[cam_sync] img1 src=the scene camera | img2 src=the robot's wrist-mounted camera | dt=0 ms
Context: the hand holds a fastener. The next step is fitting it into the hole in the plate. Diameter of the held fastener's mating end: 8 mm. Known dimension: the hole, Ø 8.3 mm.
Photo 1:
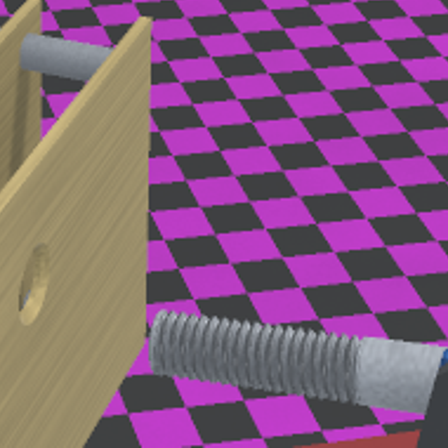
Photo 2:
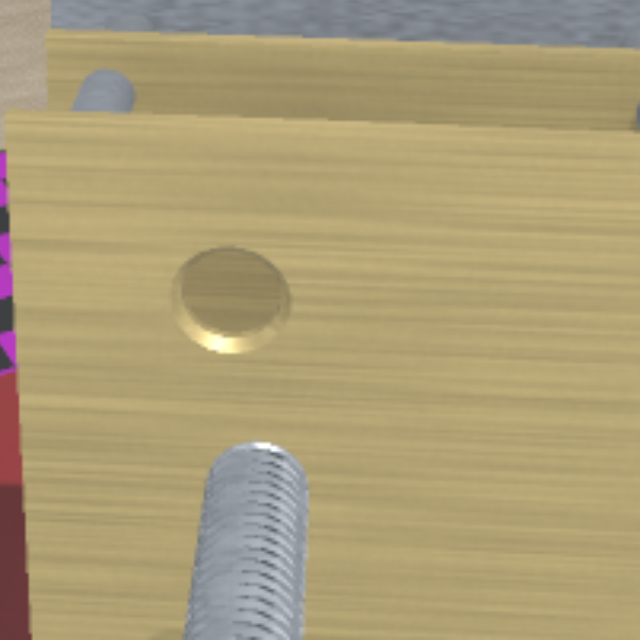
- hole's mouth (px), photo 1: (34, 283)
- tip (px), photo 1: (157, 341)
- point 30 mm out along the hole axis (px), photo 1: (279, 342)
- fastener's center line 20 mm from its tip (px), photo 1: (324, 365)
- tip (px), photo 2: (257, 485)
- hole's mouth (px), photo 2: (230, 300)
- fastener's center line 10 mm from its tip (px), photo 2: (249, 569)
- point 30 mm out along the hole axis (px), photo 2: (184, 558)
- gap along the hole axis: 14 mm
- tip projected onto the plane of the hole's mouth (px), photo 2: (272, 370)
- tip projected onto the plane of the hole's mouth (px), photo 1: (45, 313)
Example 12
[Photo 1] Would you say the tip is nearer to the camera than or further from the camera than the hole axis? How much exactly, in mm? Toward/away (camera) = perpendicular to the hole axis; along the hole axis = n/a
7 mm further
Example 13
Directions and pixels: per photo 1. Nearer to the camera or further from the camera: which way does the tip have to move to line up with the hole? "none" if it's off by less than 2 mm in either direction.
nearer
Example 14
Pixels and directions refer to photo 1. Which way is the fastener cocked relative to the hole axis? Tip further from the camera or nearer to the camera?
further
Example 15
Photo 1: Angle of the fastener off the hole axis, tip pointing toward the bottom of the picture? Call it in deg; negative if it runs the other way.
+6
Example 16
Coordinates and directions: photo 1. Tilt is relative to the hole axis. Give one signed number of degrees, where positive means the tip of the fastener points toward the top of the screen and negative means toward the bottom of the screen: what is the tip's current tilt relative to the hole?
-6
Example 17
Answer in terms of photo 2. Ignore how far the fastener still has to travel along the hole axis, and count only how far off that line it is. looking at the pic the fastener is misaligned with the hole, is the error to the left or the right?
to the right
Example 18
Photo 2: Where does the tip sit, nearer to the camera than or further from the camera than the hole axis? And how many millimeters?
6 mm further
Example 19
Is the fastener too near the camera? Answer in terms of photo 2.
No
